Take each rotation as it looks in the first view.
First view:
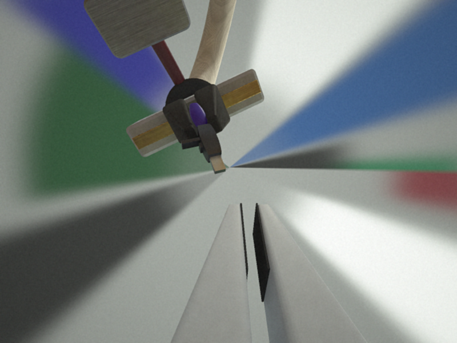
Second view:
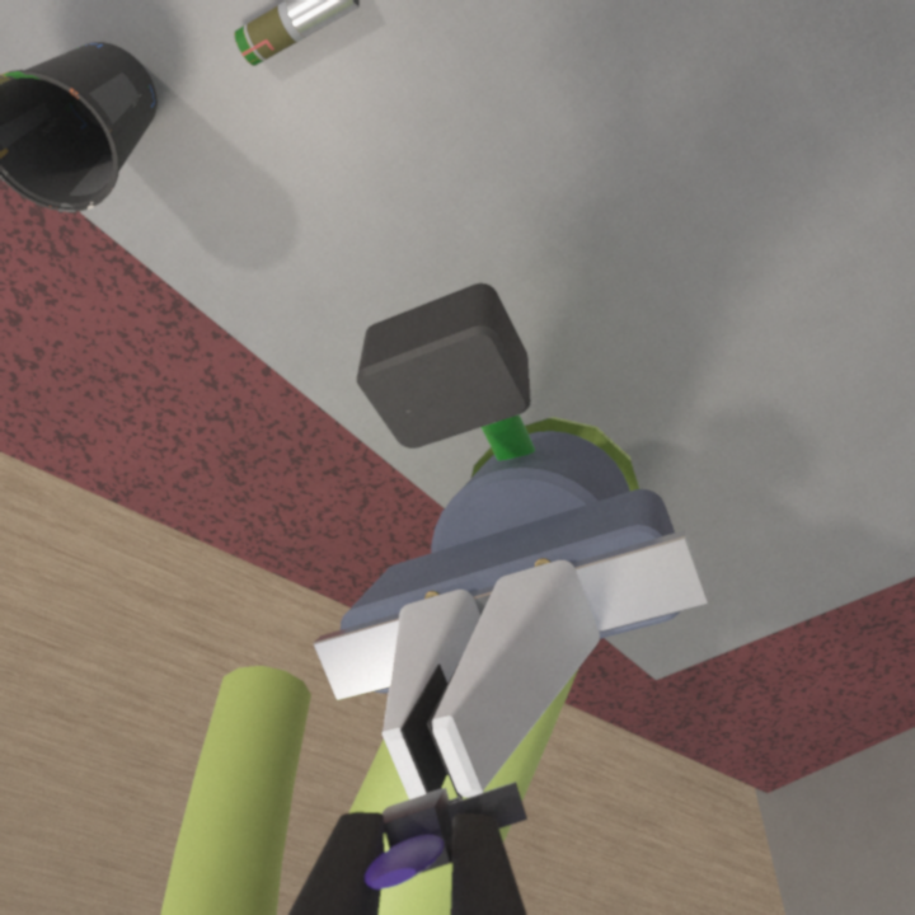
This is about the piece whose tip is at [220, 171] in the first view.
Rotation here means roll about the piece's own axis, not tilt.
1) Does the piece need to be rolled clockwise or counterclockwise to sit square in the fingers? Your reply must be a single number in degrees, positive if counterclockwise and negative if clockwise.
+18

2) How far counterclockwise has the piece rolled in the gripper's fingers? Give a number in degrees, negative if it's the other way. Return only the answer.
-18
